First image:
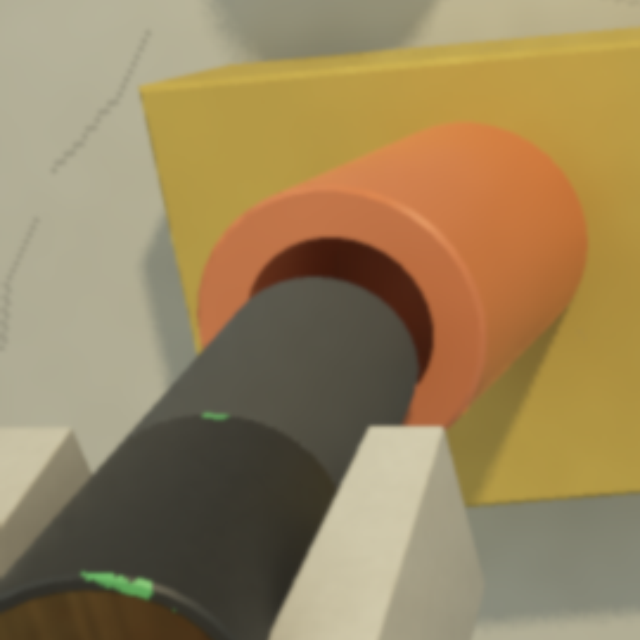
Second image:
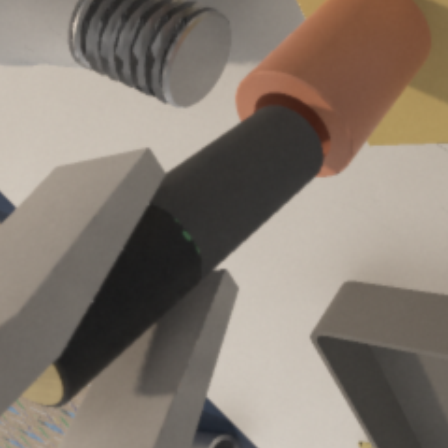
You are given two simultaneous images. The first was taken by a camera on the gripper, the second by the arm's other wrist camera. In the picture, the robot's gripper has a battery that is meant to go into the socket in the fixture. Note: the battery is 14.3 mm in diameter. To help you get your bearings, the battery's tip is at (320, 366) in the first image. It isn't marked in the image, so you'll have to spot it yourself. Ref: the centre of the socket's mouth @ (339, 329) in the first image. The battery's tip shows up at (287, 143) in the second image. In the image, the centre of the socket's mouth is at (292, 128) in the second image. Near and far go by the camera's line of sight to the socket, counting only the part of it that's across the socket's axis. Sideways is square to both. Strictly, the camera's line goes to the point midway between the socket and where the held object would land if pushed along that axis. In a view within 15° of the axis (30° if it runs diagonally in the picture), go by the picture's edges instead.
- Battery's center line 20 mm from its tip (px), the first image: (256, 467)
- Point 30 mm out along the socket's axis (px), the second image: (177, 258)
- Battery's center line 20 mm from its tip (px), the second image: (205, 208)
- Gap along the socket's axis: 4.1 mm
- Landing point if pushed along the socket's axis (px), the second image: (300, 128)
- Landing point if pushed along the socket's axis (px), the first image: (341, 350)
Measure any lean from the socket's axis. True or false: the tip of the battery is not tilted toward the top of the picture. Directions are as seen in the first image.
False
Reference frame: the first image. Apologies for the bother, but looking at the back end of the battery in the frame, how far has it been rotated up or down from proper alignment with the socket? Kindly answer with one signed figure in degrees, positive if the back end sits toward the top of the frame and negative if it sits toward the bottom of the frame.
-2°
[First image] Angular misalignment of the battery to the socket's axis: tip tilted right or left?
Left
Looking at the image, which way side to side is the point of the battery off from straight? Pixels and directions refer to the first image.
Left
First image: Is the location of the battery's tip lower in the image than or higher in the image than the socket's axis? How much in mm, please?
Lower, 1.8 mm
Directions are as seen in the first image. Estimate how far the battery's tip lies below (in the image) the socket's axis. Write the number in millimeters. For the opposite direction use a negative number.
1.8
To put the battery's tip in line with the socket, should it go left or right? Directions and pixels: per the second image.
Left
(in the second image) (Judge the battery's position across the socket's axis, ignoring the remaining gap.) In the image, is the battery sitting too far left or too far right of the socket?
Right
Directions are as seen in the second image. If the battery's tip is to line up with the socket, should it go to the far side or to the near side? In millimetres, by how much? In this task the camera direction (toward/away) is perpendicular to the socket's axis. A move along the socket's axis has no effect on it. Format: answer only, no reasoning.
Far side, 1.4 mm
